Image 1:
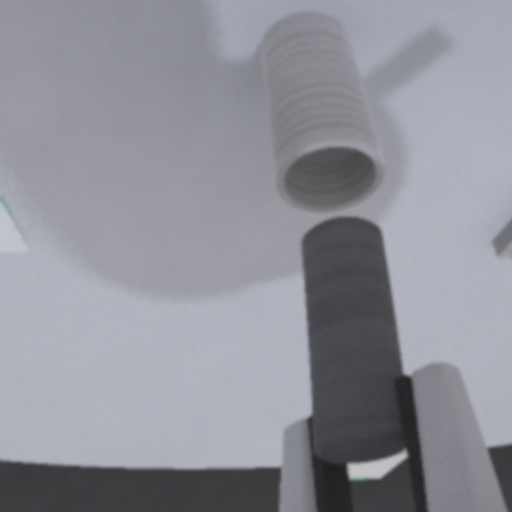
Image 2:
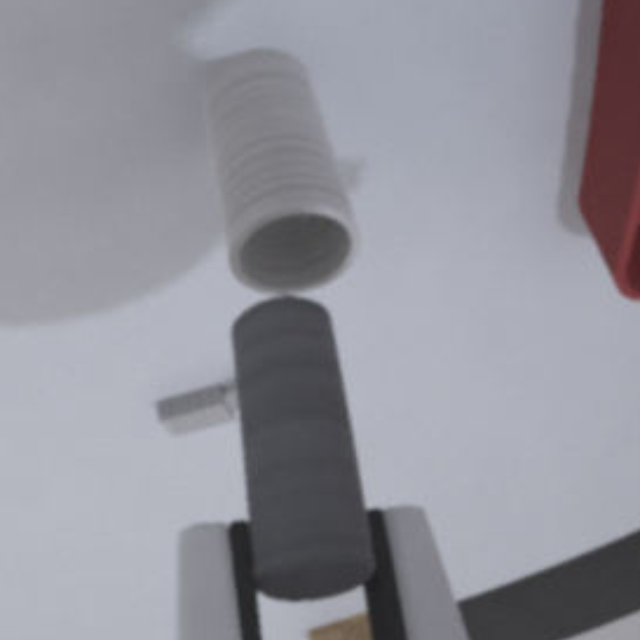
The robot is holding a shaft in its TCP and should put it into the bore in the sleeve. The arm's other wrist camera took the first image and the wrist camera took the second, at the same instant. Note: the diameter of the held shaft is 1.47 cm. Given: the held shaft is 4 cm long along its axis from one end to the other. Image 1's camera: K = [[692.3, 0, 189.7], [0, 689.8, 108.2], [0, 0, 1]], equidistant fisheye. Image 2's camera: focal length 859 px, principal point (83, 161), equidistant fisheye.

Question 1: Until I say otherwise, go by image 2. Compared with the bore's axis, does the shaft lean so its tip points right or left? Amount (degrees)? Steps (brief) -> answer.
Tip at (280, 324)
30 mm back along its center line: (306, 512)
If it were straight, that would be at (312, 514)
The difference has a component of 5.4 px left
At about 8.01 px/mm, that's 5.4 / 8.01 = 0.7 mm
Its back end leans asin(0.7 / 30) = 1° that way, so its tip points right
So: Right, 1 degree
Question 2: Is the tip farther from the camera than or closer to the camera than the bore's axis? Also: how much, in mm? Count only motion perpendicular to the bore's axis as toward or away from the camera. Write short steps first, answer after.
Image 2: tip at (280, 324), bore at (295, 253)
Image 1: tip at (341, 237), bore at (330, 178)
Let g be the gap along the axis, d the offset away from image 2's camera, and s the offset to the right in image 2
s ≈ -4.2 mm
In image 2 it looks 9.6 mm out along the axis: 0.78 g + 0.63 d + 0.01 s = 9.6
In image 1 it looks 0.2 mm across the axis (right is positive): 0.78 d + 0.63 s = 0.2
Solving: g = 9.4 mm, d = 3.6 mm
So: Farther, 3.6 mm
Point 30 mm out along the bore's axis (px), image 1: (354, 324)
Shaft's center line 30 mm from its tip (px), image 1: (358, 393)
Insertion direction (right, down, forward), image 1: [0.00, -0.69, 0.72]
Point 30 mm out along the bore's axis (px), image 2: (331, 430)
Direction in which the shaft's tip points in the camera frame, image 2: [0.03, -0.67, 0.74]
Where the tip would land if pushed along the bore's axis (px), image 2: (271, 273)
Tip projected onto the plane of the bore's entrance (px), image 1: (334, 196)
